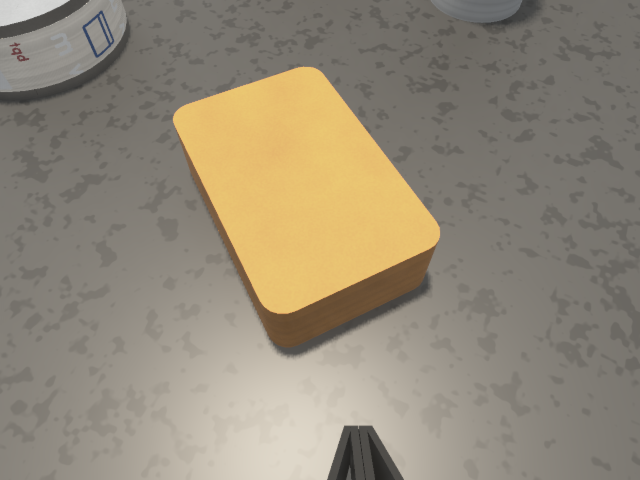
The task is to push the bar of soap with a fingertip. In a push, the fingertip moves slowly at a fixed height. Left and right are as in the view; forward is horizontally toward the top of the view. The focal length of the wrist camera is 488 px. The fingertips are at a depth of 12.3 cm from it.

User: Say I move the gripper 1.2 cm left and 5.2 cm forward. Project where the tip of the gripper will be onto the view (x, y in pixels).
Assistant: (312, 262)

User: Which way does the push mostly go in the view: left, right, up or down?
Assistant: up

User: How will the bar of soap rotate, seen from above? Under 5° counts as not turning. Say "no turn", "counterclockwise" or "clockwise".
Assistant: no turn
